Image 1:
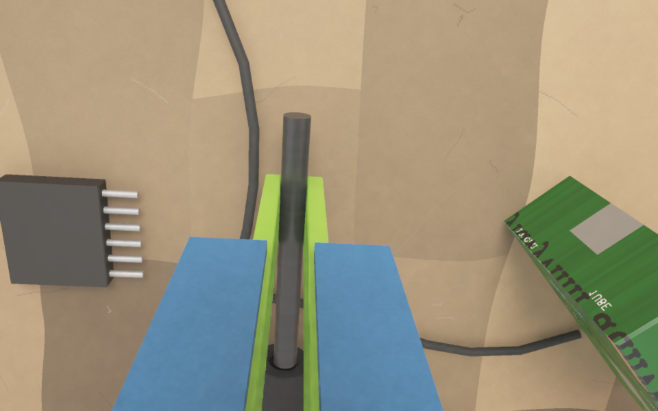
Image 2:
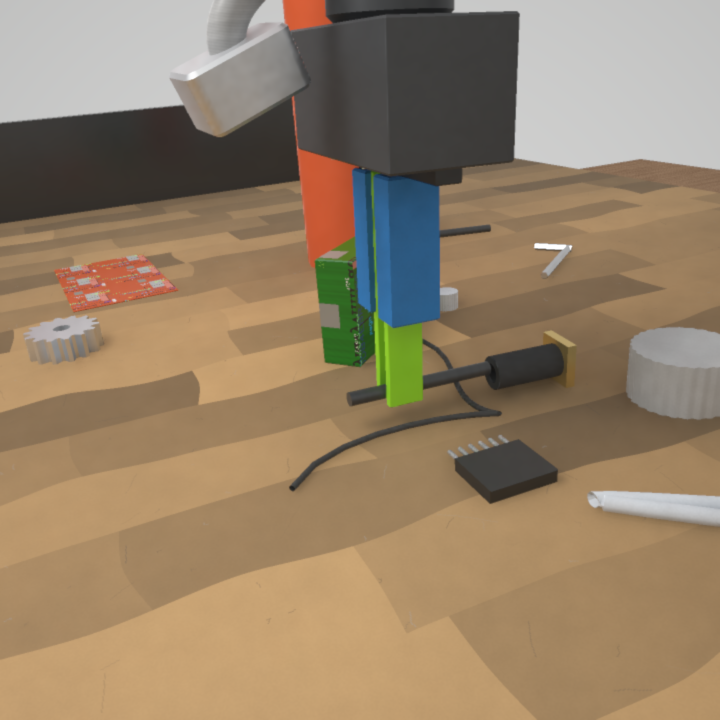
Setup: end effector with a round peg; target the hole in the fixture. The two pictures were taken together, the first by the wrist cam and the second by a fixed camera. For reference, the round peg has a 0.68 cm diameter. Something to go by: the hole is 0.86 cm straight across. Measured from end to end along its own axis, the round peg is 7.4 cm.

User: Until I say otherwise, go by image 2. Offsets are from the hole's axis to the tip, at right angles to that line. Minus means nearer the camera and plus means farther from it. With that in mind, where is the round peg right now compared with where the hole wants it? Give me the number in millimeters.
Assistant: -1.3 mm
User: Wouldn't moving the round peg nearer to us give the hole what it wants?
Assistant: No
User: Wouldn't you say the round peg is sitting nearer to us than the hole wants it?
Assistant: Yes
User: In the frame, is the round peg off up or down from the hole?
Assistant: up
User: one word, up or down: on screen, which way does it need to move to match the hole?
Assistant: down
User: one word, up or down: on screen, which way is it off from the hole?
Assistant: up
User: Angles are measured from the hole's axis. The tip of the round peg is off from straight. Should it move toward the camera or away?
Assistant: toward
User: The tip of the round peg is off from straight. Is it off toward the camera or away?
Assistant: away
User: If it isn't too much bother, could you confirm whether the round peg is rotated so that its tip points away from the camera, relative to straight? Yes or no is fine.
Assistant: Yes
